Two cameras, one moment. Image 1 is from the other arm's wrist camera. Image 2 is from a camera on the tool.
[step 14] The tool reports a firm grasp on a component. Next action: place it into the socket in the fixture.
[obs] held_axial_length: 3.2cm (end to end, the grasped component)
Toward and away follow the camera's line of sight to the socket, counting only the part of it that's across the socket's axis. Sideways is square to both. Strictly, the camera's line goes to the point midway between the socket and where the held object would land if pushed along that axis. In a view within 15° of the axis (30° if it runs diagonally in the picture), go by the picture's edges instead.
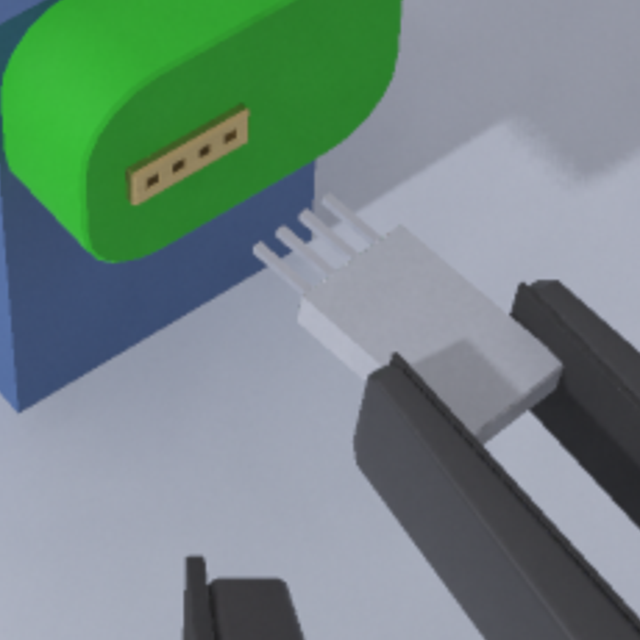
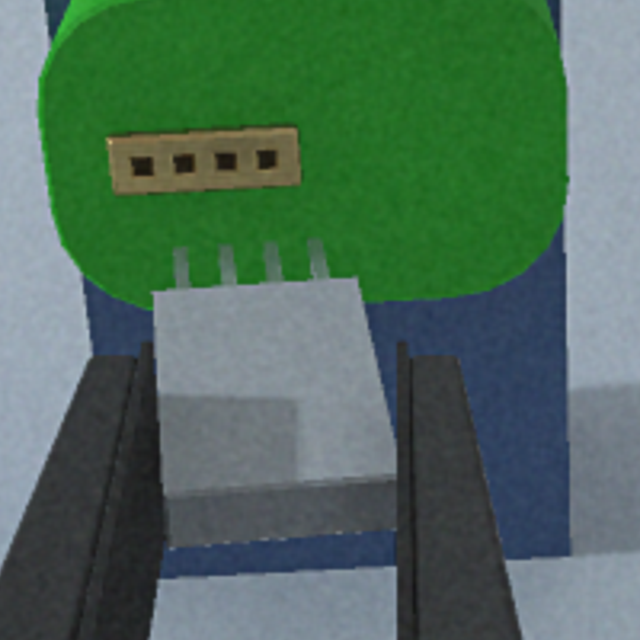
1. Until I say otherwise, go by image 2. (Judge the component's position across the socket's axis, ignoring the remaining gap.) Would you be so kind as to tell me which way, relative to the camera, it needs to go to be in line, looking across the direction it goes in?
Toward the camera
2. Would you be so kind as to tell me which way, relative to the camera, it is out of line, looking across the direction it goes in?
Away from the camera
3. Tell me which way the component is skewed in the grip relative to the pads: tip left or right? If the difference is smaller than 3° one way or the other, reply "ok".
Left
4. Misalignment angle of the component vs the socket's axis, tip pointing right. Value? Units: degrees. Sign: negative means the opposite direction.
-8
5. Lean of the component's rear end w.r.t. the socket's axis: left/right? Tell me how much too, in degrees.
Right, 8°
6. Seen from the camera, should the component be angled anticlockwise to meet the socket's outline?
Yes
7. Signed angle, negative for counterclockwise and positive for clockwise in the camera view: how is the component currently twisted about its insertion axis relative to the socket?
3°
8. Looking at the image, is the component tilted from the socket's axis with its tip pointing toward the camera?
Yes
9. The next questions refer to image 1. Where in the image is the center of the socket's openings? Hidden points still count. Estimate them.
(192, 159)
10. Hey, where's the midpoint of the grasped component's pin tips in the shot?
(291, 222)
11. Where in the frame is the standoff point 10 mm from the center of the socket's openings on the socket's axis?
(249, 215)
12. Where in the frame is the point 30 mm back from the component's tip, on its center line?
(495, 399)
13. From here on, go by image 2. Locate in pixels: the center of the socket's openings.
(204, 164)
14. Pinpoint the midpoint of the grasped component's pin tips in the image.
(247, 248)
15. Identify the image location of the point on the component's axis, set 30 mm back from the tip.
(281, 489)
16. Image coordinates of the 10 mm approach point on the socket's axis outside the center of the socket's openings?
(194, 215)
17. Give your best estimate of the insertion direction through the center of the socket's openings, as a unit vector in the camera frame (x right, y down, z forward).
[-0.02, -0.41, 0.91]
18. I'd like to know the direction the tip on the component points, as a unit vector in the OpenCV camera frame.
[-0.14, -0.48, 0.87]
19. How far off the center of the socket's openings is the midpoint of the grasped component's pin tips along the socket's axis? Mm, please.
12 mm
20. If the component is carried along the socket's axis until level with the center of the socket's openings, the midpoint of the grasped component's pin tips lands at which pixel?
(255, 185)
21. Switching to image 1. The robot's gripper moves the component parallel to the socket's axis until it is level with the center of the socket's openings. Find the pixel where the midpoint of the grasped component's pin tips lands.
(222, 155)
